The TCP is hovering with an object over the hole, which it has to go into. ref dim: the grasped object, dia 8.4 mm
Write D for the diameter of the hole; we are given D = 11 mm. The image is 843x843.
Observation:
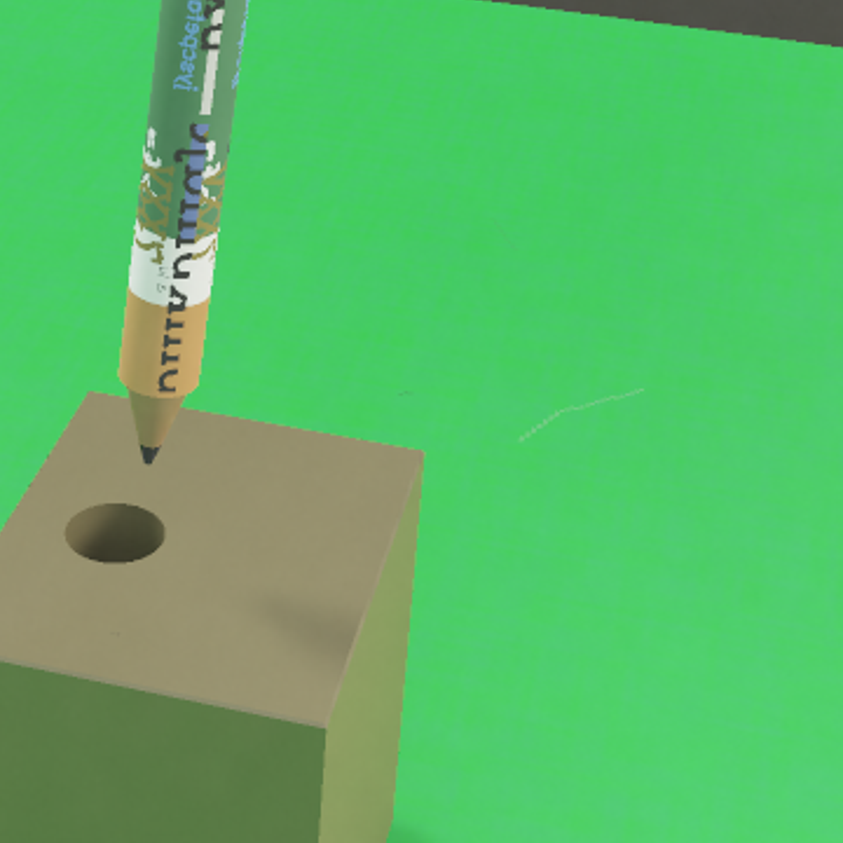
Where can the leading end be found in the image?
(147, 462)
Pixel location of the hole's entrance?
(115, 532)
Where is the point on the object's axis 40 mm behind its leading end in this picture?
(190, 118)
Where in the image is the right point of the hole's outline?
(165, 533)
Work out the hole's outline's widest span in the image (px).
101 px
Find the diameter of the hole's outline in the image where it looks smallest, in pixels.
60 px
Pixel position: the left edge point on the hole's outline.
(64, 532)
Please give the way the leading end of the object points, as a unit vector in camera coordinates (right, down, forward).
[-0.13, 0.91, 0.40]
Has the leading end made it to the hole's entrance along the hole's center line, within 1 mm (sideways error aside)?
No
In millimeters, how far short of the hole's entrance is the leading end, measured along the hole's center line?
11.0 mm
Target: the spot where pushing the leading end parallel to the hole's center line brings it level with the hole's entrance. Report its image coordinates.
(146, 547)
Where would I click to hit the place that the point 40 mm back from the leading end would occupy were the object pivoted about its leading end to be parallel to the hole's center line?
(155, 121)
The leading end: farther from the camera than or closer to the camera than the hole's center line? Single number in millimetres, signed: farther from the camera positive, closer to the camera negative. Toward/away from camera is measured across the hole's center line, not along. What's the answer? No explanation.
-2.6
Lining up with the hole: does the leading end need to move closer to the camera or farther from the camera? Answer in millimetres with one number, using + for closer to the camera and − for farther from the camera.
-2.6
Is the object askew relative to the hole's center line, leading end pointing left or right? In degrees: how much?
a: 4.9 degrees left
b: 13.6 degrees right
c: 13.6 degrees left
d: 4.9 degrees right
a
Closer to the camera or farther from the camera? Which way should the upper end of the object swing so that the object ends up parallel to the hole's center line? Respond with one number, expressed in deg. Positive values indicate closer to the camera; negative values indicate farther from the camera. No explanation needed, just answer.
1.8
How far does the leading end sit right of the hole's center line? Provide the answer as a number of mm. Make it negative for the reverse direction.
3.4
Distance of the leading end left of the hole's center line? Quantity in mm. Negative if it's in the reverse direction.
-3.4
